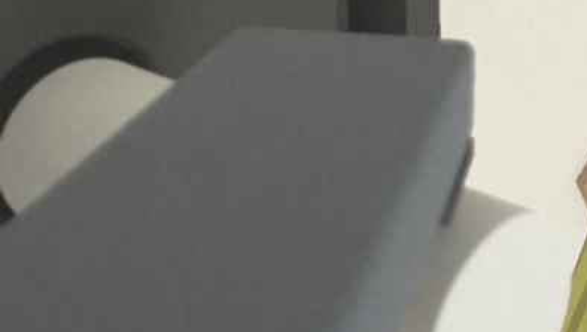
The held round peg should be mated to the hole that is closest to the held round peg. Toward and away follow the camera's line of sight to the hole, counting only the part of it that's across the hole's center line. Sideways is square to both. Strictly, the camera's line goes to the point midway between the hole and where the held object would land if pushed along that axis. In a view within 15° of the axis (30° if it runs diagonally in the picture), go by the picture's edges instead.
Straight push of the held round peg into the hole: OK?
Yes. It's lined up and straight, so slide it straight in.
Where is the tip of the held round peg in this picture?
(85, 144)
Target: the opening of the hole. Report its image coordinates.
(77, 134)
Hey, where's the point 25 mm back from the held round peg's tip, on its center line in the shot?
(225, 204)
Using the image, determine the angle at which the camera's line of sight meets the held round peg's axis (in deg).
38
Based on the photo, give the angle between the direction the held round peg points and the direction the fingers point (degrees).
58
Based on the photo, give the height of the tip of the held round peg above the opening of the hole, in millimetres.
1.4
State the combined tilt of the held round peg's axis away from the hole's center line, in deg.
0
